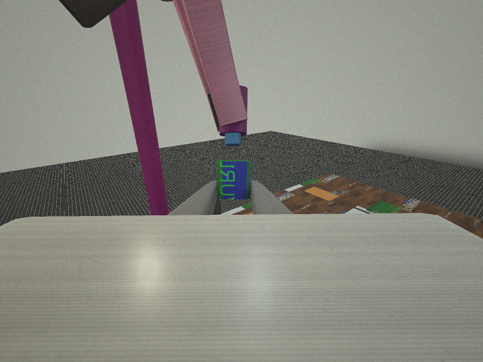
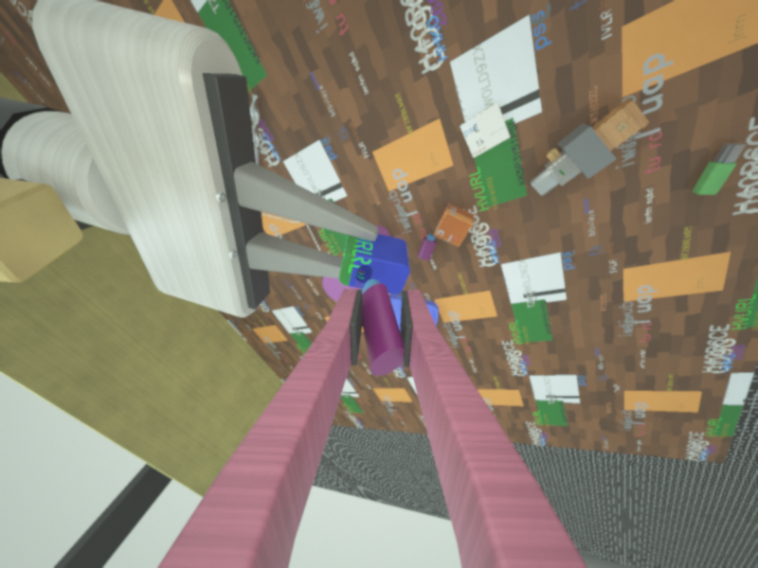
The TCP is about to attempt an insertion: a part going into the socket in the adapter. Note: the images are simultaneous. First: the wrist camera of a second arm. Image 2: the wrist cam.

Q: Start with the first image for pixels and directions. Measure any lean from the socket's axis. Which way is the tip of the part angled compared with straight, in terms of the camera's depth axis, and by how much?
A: Toward the camera, 12°

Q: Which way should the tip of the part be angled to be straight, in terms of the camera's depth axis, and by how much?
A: Away from the camera, 12°

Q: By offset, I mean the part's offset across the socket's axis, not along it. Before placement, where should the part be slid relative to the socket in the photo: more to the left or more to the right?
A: It should be slid more to the right.

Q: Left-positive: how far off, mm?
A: 1.1 mm

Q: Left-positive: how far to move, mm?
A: -1.1 mm

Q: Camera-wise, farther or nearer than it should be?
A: Farther

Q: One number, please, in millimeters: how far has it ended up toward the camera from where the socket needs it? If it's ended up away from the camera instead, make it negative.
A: -3.4 mm
